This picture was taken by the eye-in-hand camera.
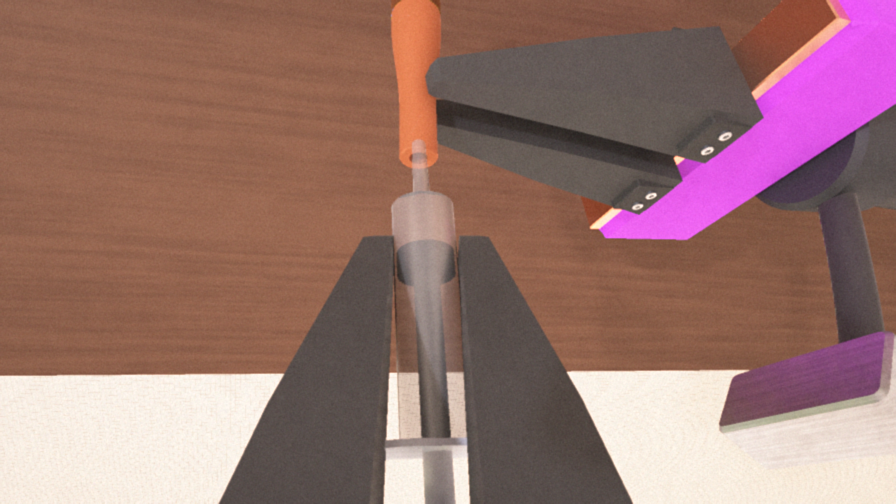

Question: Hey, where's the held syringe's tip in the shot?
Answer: (418, 143)

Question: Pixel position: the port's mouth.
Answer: (418, 158)

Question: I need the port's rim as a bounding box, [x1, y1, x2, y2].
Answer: [409, 152, 428, 164]

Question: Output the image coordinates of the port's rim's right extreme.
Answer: (428, 158)

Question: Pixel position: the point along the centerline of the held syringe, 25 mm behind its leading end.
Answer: (423, 222)

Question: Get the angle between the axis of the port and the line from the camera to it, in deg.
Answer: 53.4

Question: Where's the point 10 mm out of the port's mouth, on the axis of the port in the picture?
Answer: (419, 187)

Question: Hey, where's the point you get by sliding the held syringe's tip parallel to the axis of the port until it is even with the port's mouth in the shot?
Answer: (418, 140)

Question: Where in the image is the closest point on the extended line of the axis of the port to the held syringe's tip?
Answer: (418, 161)

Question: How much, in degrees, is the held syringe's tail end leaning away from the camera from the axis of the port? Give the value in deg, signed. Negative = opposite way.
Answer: 0.1

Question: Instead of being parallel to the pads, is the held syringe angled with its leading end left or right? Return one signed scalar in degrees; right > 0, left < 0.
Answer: -3.0

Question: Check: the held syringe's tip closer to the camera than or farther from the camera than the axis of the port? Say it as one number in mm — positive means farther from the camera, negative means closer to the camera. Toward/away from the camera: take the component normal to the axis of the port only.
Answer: -8

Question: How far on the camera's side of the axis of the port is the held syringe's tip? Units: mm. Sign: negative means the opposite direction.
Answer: 8
